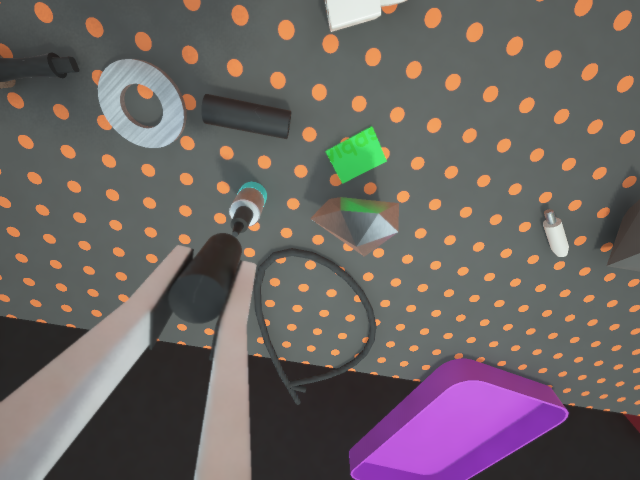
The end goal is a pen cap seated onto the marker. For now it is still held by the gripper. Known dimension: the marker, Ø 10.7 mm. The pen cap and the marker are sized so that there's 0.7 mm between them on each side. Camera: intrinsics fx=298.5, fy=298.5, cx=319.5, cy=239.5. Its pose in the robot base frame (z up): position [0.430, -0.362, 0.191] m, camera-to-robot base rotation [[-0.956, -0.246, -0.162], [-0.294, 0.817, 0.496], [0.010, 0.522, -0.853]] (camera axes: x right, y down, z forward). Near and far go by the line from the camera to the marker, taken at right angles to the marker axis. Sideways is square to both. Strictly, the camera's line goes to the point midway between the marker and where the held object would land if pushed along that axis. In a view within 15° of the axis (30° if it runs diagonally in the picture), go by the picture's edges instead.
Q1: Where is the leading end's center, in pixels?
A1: (223,250)

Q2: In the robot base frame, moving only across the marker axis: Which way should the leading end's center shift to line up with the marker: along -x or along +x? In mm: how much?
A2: 0 mm

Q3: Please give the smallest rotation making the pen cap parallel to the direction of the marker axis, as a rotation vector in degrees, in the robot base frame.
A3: [-17, 3, 0]

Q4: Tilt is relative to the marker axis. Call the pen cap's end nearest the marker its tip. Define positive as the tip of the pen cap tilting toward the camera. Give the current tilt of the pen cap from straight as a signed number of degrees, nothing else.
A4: -17

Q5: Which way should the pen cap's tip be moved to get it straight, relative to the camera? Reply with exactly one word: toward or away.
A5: toward

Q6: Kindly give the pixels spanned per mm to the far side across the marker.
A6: 1.6

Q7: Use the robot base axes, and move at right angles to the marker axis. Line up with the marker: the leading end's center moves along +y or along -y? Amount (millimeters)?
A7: 8 mm +y

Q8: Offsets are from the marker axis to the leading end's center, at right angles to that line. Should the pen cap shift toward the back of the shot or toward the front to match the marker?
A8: Toward the back

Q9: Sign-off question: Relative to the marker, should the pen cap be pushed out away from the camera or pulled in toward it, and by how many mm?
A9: Out away from the camera, 8 mm

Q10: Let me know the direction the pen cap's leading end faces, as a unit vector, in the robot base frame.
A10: [0.05, 0.29, -0.95]

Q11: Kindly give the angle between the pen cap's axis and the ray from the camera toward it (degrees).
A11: 20

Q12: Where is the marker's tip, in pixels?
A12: (235,234)

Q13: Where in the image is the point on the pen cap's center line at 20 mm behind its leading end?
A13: (215,266)

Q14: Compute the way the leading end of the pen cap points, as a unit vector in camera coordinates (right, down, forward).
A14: [-0.15, -0.27, 0.95]

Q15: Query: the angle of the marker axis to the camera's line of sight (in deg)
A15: 34

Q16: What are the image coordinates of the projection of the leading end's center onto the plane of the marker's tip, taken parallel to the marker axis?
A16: (237,221)

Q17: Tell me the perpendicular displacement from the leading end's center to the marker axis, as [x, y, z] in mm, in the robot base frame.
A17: [-0.1, 7.7, 0.0]
